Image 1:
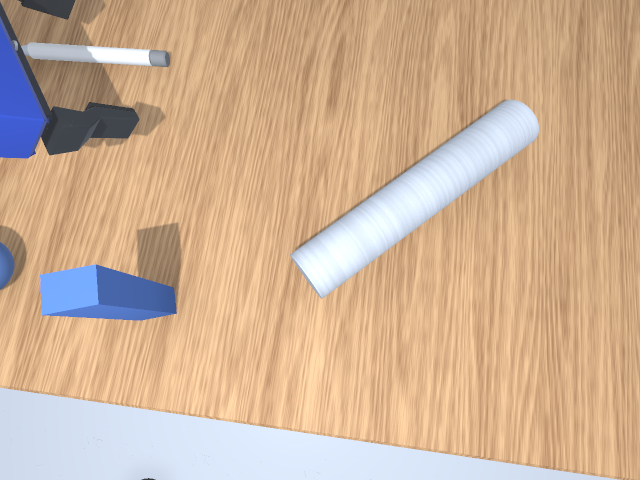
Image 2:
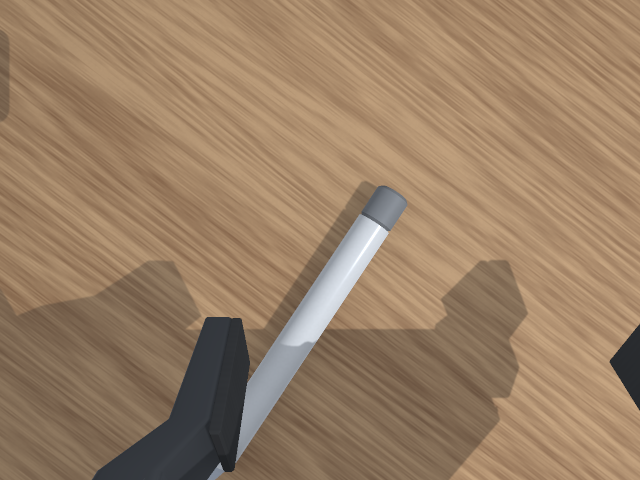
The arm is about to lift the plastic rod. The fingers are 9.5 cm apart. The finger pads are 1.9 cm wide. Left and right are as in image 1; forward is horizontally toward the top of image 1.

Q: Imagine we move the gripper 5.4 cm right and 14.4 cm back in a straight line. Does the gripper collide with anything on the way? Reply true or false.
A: true
